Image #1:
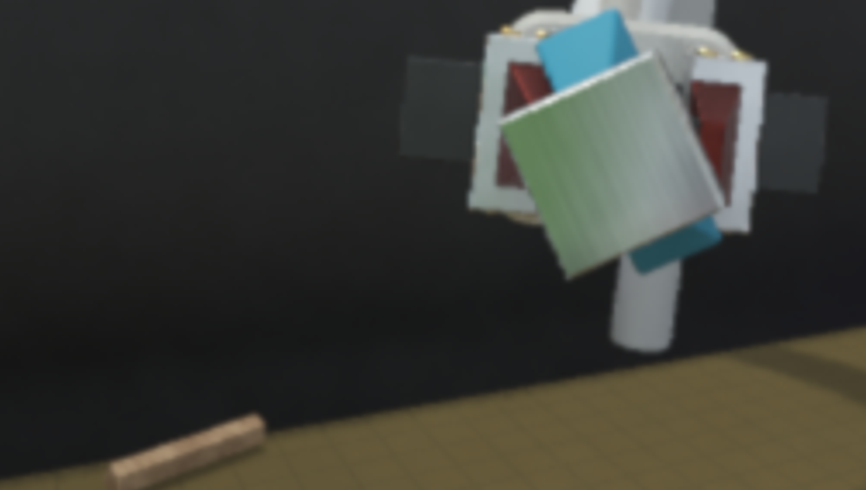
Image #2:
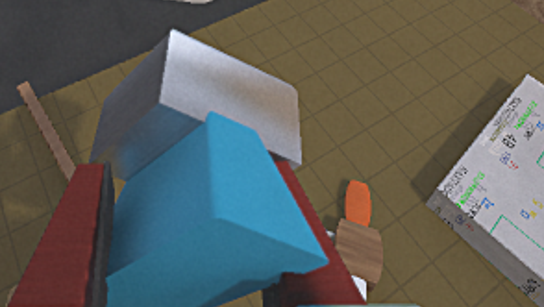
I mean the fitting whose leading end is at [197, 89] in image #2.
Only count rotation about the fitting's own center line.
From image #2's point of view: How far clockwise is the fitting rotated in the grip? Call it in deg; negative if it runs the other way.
30

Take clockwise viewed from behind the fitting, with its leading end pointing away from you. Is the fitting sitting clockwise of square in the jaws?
Yes

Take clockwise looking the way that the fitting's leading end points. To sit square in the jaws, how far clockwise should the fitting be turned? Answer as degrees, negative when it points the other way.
-30
